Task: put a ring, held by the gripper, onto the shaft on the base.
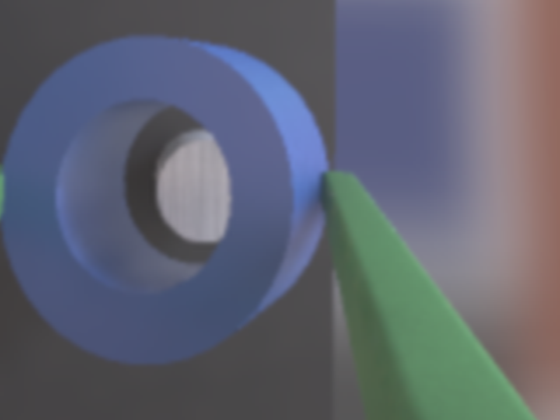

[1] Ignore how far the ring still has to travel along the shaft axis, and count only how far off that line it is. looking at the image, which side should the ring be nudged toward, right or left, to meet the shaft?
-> right

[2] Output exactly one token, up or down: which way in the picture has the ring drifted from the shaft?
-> up

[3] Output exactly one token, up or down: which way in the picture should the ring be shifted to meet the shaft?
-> down

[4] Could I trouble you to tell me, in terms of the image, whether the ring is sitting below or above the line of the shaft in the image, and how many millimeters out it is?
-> Above, 2.9 mm

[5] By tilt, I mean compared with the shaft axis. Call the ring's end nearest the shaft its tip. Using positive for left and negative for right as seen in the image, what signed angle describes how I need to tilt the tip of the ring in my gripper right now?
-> 20°

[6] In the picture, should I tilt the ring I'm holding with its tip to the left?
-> Yes
